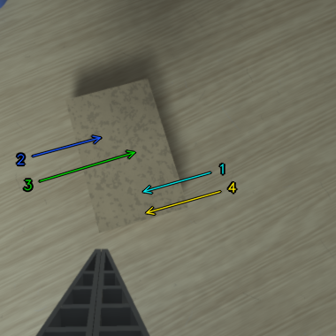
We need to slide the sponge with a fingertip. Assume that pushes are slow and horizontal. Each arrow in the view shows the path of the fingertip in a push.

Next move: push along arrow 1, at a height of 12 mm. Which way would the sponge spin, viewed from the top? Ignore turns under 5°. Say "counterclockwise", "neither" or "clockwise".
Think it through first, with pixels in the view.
The push goes from [210, 172] to [143, 191].
In the view, it goes mostly left.
The center of mass is at [124, 154].
The push's line passes below the center of mass.
Pushing left, below the center of mass, turns it clockwise.
Answer: clockwise
